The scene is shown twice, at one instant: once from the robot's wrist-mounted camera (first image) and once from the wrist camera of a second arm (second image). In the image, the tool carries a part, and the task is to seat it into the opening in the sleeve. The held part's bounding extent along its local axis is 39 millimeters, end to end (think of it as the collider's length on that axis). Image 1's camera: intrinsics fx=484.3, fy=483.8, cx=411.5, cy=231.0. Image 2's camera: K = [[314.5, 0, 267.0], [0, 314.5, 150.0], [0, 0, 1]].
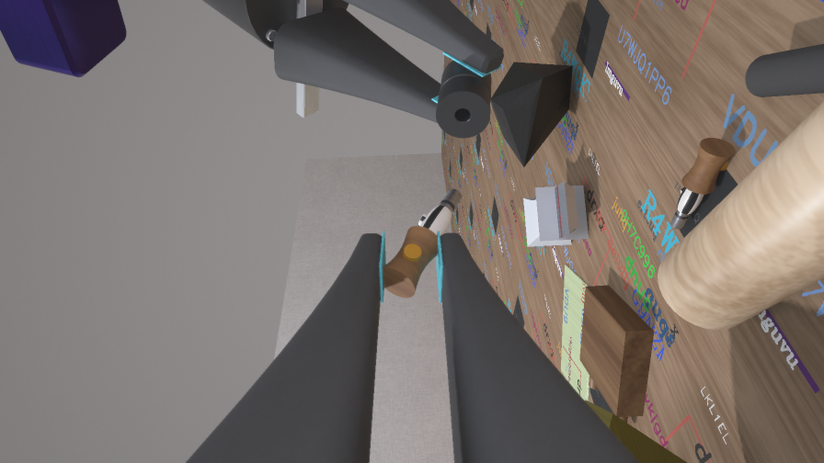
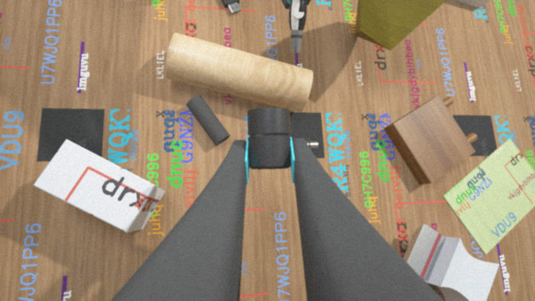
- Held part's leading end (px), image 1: (455, 194)
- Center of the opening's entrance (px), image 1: (462, 115)
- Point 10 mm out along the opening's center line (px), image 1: (461, 133)
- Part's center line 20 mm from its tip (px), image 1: (427, 236)
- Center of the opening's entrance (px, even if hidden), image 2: (268, 111)
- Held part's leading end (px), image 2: (295, 52)
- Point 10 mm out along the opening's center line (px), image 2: (267, 87)
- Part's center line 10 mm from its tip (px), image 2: (296, 27)
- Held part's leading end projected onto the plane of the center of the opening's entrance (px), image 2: (297, 111)
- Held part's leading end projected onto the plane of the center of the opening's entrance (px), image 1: (460, 146)
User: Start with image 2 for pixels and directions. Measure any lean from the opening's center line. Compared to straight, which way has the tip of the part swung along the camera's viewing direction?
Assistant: Away from the camera
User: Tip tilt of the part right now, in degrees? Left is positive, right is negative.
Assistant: +4°
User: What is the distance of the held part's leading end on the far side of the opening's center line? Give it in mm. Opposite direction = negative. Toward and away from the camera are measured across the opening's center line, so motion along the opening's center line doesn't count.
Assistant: +2.7
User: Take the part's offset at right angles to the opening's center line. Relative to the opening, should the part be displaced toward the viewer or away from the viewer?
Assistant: Toward the viewer
